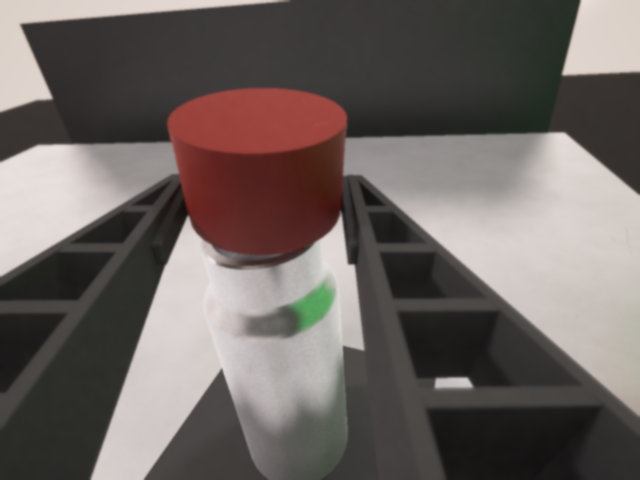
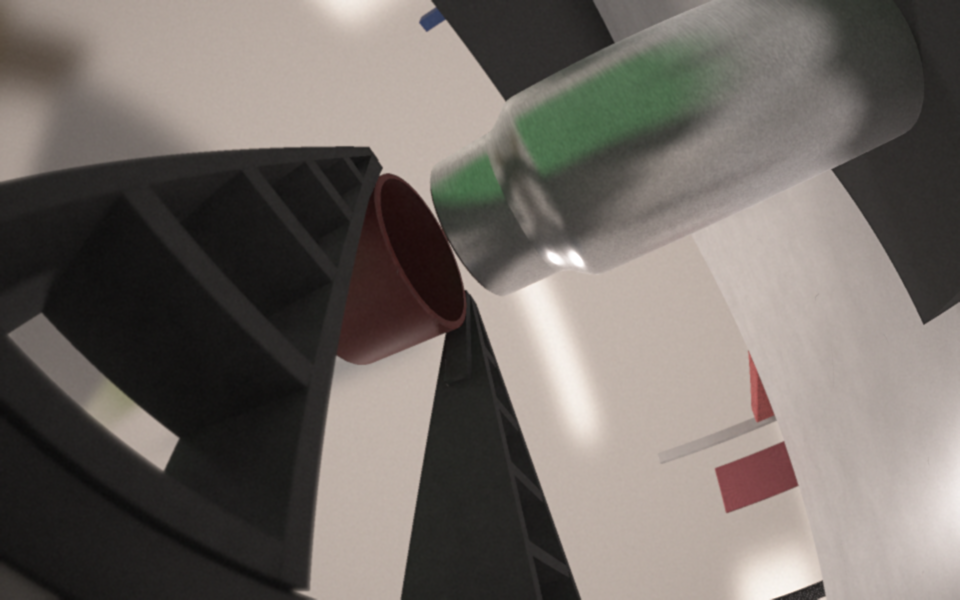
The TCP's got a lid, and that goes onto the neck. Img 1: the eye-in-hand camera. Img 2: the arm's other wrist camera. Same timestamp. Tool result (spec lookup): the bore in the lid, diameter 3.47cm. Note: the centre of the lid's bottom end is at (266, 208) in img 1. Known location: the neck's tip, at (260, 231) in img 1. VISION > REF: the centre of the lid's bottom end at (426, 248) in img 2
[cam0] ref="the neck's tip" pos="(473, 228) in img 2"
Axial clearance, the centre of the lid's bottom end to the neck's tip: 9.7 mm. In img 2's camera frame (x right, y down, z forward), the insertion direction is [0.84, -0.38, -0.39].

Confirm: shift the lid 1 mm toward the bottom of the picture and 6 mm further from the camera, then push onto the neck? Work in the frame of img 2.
No. Tilt the lid's rear end 2.6 deg toward the bottom of the picture and 7.0 deg further from the camera, pivoting on its leading end. Then make that move, and guide it straight on.
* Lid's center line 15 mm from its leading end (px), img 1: (262, 153)
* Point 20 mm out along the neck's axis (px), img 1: (247, 163)
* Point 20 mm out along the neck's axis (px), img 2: (404, 266)
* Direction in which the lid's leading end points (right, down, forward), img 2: [0.88, -0.38, -0.27]
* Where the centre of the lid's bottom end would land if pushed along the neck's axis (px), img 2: (462, 228)
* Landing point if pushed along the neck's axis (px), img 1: (272, 239)
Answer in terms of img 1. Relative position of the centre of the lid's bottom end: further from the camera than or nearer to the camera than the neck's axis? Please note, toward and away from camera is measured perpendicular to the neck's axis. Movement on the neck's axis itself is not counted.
Nearer
